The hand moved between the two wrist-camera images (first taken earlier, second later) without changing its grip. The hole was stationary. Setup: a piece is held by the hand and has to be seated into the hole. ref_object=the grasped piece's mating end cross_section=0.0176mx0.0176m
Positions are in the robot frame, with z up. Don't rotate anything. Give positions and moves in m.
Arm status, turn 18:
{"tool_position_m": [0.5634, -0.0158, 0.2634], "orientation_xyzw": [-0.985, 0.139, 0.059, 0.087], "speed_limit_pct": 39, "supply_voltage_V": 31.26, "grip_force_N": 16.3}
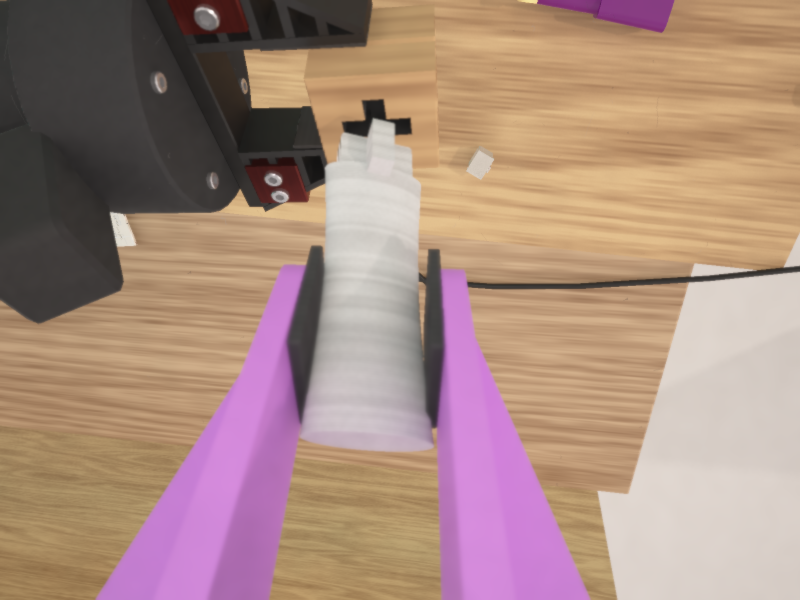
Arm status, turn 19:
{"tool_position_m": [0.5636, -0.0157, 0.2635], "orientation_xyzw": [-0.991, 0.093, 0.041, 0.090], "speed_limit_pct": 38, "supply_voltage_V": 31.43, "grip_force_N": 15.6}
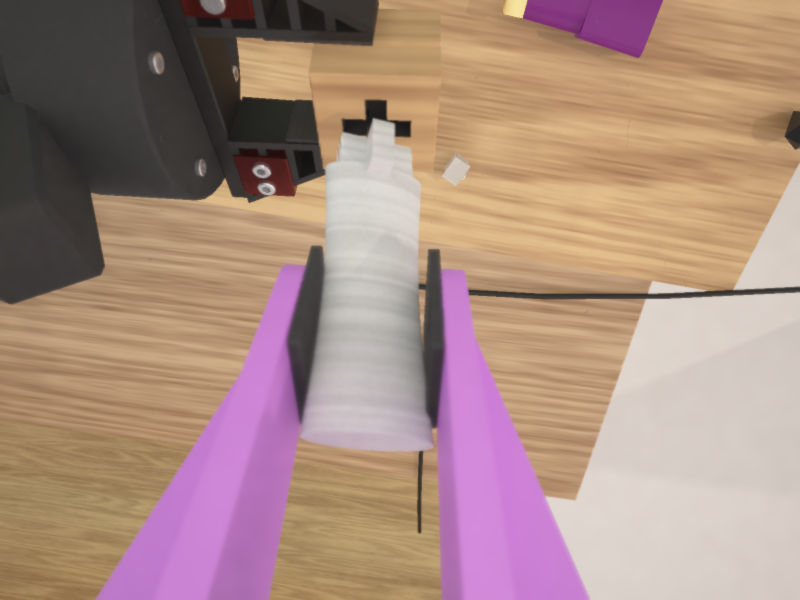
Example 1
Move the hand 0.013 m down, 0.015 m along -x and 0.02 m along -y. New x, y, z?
[0.5486, -0.0357, 0.2505]
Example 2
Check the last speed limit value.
38%
